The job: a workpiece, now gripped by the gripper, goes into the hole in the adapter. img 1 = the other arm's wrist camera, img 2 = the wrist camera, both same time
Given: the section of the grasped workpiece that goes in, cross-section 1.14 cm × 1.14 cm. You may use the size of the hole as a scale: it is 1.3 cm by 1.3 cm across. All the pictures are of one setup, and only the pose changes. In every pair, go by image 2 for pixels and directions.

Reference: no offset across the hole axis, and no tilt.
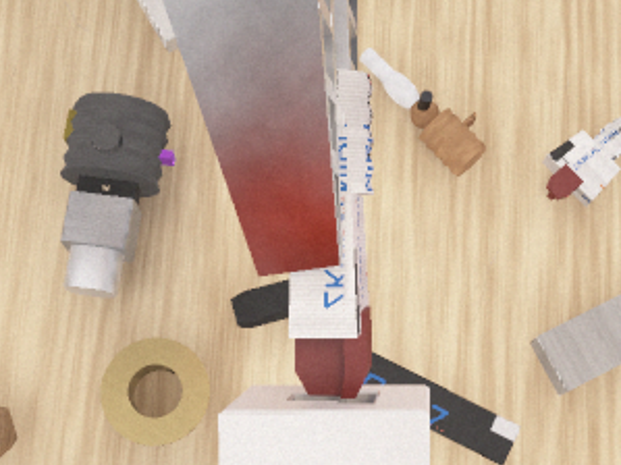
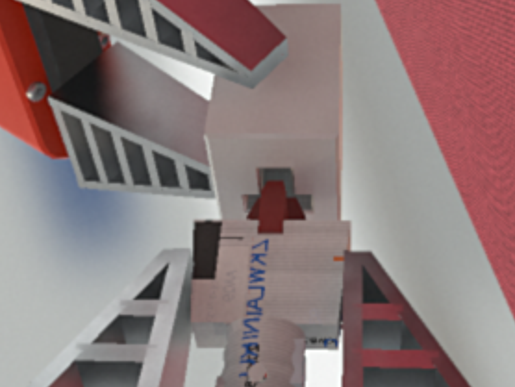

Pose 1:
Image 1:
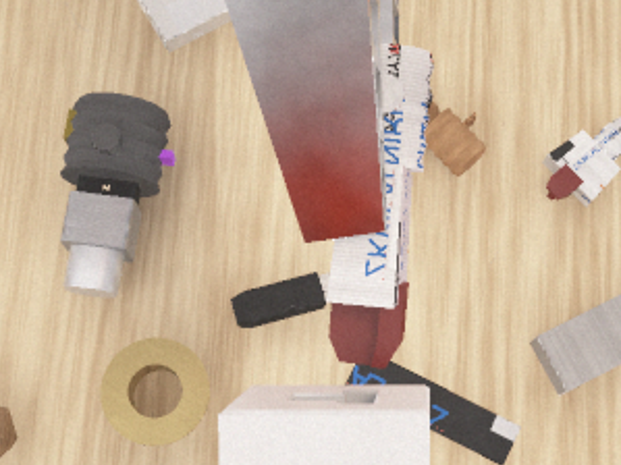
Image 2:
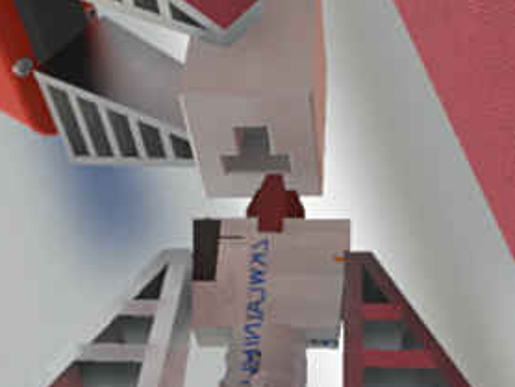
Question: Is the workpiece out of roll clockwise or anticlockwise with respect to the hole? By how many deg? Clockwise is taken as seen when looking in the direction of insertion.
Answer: 2 degrees clockwise
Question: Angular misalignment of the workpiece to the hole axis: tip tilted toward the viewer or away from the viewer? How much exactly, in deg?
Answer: 6 degrees toward
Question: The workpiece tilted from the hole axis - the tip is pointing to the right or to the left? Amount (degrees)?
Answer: 1 degree left

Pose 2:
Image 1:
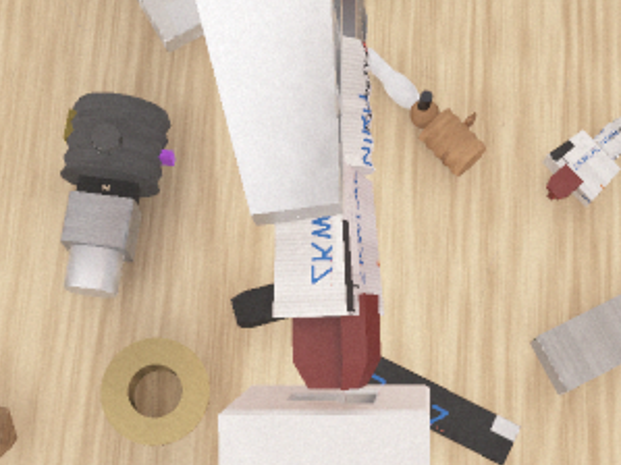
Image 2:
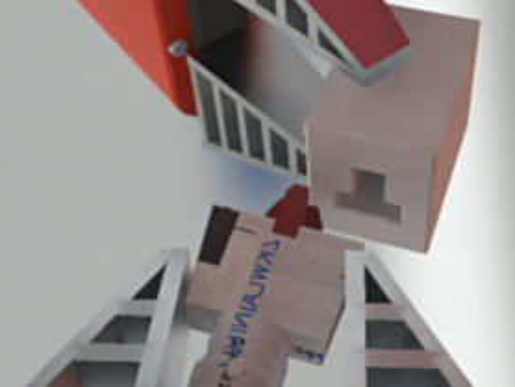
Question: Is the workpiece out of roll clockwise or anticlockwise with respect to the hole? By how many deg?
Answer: 7 degrees clockwise
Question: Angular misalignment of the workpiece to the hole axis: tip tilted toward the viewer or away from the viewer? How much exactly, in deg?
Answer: 3 degrees away
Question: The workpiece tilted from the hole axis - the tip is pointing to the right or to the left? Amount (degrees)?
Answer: 4 degrees left

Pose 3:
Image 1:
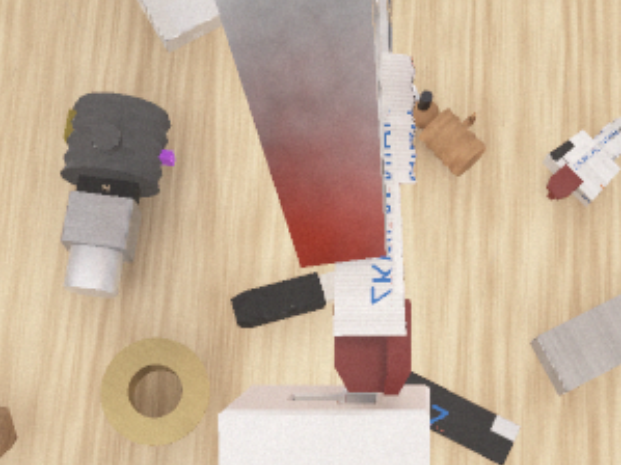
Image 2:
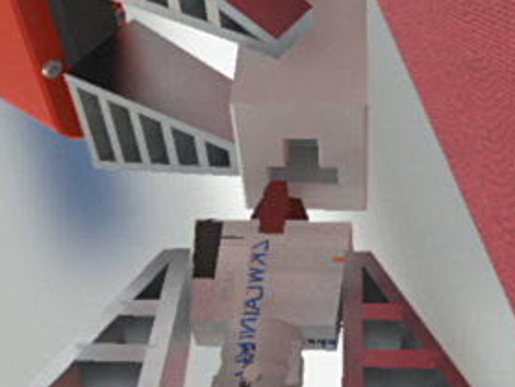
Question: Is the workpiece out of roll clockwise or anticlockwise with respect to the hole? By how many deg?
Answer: 1 degree anticlockwise
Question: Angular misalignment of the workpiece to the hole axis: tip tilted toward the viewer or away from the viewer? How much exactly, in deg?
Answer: 0 degrees
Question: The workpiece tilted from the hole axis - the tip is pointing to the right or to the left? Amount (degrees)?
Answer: 2 degrees right

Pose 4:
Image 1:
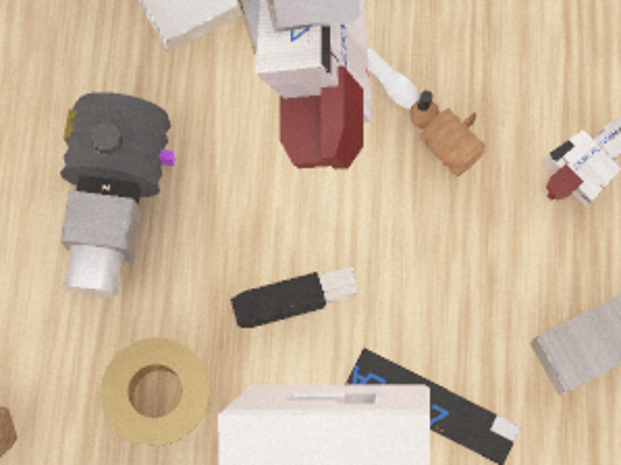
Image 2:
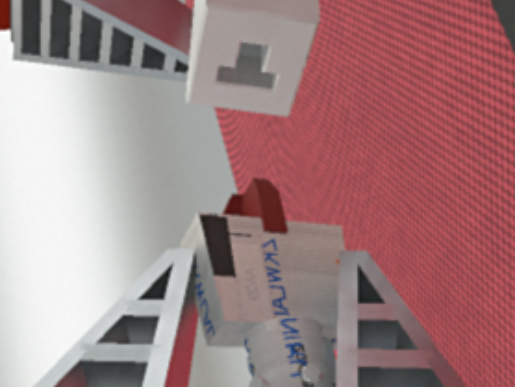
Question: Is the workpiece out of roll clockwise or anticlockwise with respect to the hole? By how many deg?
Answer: 11 degrees clockwise
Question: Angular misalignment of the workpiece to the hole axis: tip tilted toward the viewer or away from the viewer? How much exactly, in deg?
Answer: 1 degree toward
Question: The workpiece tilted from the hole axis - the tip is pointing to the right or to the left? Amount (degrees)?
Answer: 10 degrees left

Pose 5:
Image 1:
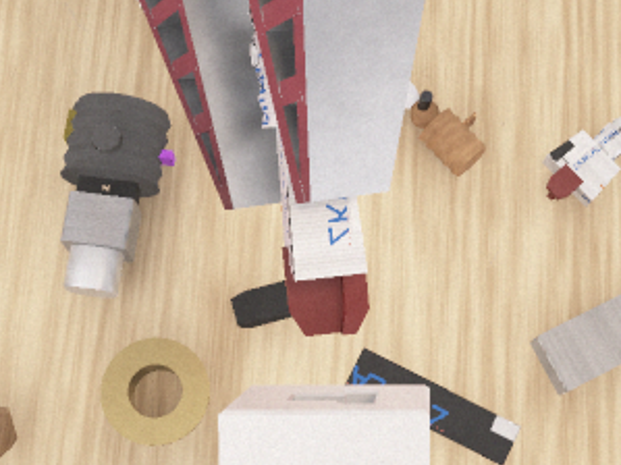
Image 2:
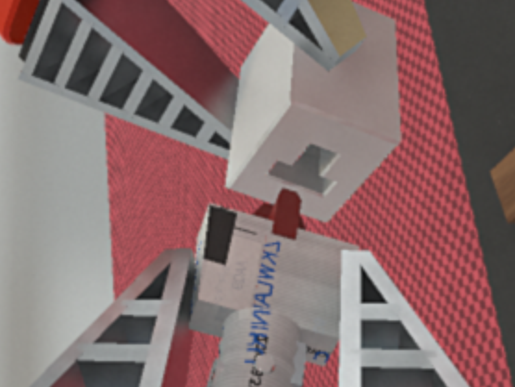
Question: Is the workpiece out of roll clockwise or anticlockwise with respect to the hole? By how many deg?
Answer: 11 degrees anticlockwise
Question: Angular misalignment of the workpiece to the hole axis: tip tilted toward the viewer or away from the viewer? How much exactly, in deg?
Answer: 7 degrees away
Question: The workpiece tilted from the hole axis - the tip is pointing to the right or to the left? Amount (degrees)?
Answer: 4 degrees right
